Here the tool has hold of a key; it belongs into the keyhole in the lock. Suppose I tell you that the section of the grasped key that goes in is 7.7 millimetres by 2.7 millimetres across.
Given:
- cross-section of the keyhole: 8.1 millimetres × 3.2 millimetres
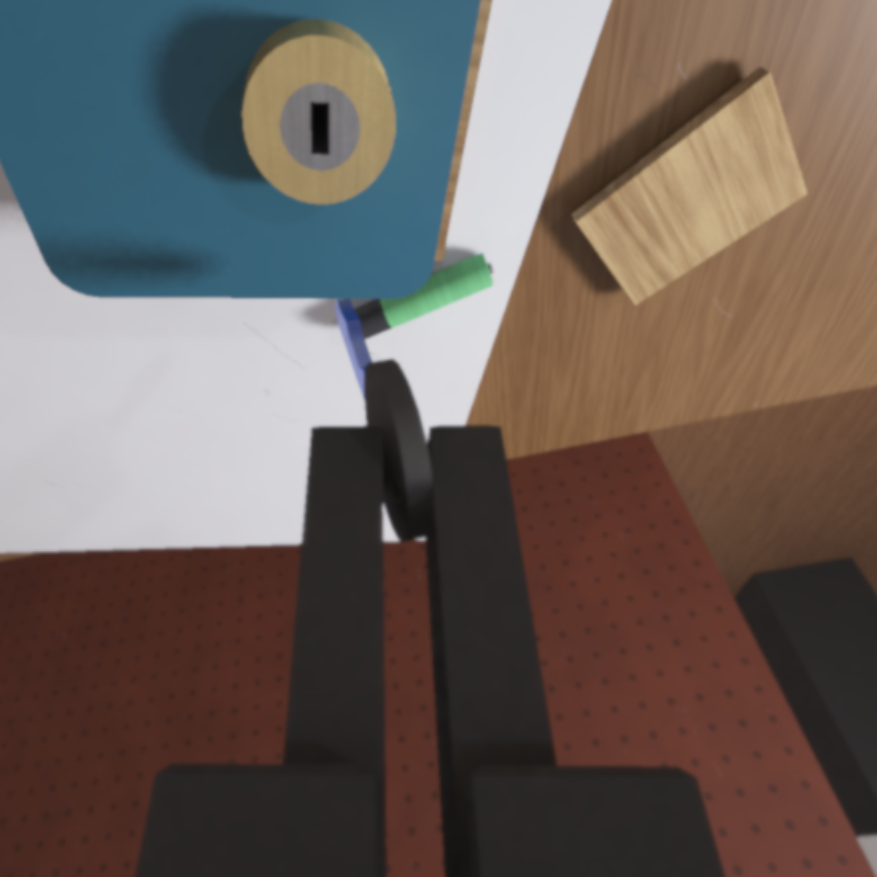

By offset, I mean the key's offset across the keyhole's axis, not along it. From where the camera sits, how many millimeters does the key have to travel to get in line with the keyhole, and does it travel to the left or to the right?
1.2 mm, to the left

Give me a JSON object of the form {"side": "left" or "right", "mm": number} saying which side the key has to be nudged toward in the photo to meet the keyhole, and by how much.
{"side": "left", "mm": 1.2}

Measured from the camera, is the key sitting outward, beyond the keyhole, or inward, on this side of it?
Outward

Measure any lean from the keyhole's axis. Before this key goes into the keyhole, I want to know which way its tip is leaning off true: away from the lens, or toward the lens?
Away from the lens

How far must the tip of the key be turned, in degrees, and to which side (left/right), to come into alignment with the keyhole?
8 degrees, right

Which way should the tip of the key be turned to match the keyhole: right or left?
Right

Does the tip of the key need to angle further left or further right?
Further right

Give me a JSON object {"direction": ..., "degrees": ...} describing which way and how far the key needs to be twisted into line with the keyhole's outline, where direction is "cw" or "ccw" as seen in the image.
{"direction": "cw", "degrees": 5}
